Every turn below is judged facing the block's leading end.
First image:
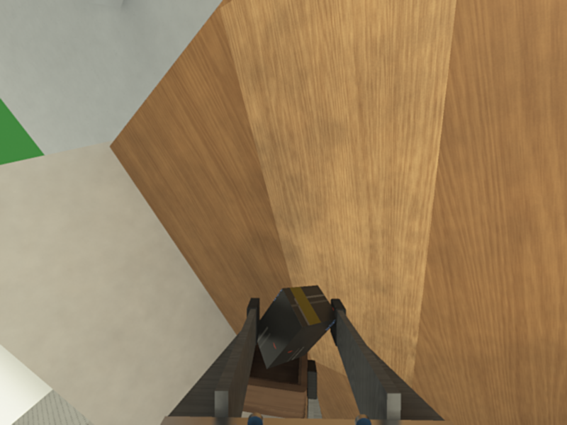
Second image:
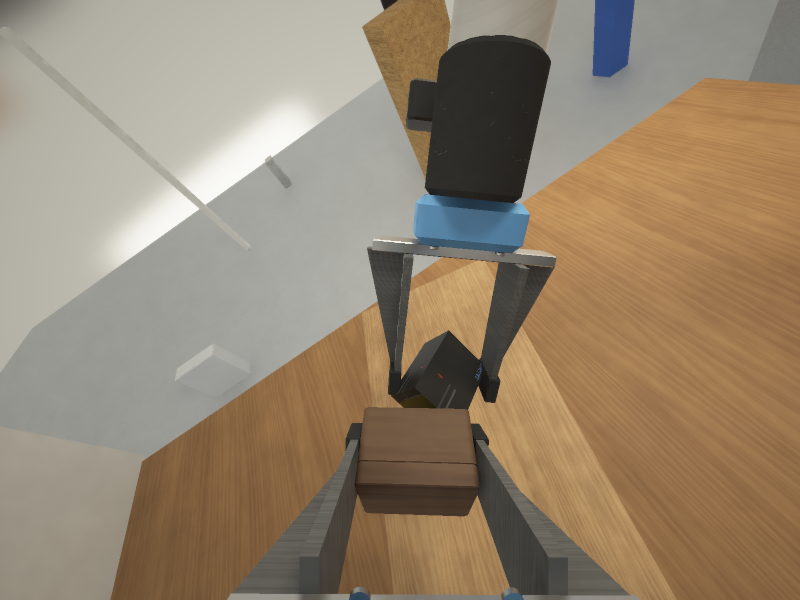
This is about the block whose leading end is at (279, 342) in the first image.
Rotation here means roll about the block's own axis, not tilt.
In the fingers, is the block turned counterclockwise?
no
